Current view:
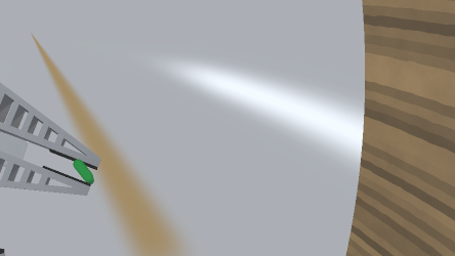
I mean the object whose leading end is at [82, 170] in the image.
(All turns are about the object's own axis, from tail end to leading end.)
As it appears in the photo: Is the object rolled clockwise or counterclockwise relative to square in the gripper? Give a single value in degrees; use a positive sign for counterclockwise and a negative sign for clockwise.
-30
